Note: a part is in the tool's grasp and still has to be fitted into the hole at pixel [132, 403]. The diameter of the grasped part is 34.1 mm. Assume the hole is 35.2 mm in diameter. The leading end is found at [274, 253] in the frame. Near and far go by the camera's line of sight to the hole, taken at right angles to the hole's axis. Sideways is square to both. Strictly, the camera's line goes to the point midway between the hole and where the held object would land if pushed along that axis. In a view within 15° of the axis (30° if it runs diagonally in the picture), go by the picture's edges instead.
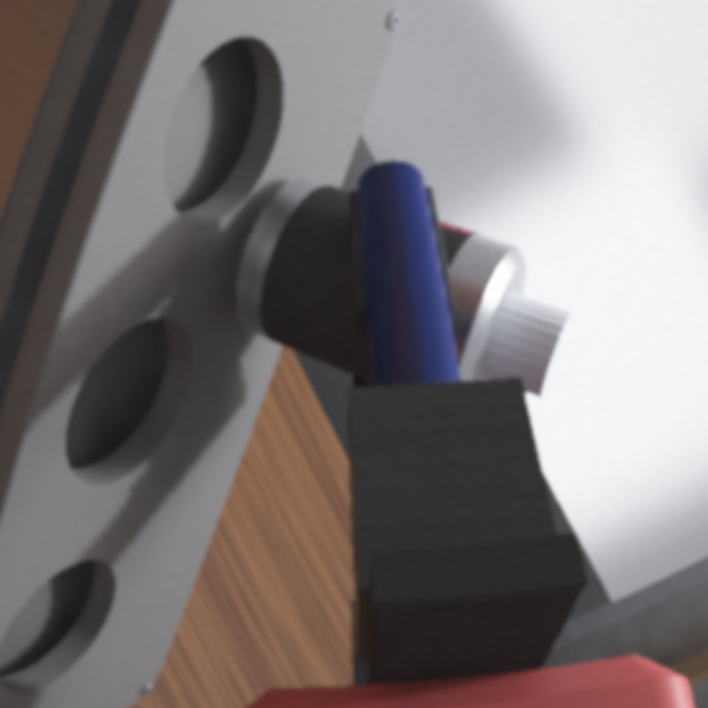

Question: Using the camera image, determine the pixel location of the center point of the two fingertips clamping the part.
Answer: [388, 281]
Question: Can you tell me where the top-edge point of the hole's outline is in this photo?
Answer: [174, 320]
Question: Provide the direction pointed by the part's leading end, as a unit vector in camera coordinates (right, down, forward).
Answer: [-0.86, -0.27, 0.43]
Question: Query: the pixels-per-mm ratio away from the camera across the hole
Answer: 2.9
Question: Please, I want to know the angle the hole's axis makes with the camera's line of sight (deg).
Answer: 59
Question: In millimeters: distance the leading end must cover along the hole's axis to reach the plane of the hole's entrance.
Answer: 2.1 mm
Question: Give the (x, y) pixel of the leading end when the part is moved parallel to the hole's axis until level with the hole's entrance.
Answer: [265, 249]
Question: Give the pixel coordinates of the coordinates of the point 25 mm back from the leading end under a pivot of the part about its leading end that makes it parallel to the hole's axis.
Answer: [379, 296]
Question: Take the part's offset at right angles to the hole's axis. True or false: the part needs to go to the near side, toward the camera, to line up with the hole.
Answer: True
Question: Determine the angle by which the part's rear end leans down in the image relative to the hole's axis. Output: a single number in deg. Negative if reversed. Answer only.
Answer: -2
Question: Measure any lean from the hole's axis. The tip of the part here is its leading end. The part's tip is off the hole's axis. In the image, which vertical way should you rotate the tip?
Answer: Up
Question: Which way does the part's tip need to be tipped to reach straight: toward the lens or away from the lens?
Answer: Away from the lens, by 2°.
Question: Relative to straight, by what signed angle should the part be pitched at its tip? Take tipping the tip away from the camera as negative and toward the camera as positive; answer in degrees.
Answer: -2°
